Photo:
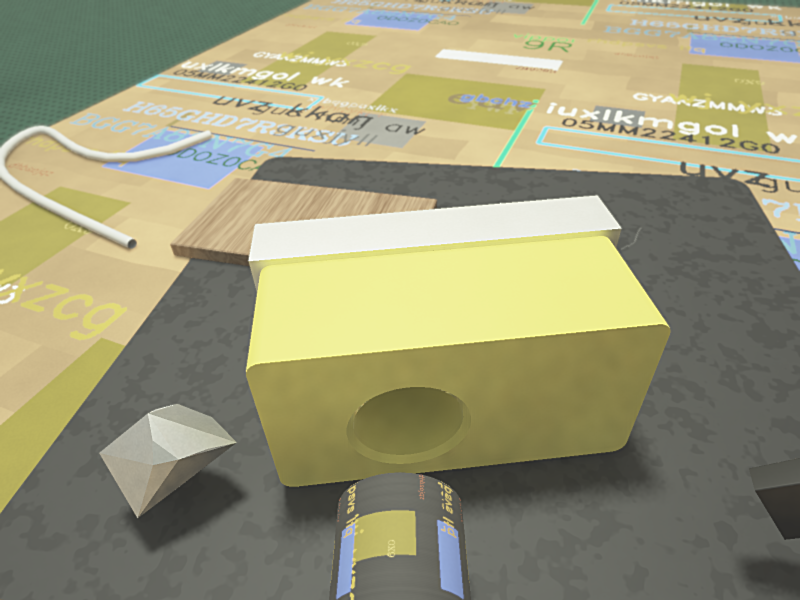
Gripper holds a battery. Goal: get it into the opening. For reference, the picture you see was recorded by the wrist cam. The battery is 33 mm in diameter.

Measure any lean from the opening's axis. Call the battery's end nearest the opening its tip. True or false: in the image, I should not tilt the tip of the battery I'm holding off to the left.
False
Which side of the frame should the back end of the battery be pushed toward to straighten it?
Right
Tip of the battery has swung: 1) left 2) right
2
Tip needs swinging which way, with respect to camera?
Toward the camera.
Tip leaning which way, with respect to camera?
Away from the camera.
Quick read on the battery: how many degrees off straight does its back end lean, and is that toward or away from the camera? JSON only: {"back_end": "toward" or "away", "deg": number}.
{"back_end": "toward", "deg": 3}
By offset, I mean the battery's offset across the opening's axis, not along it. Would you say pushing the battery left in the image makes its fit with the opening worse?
Yes
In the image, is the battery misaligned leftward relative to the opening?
Yes
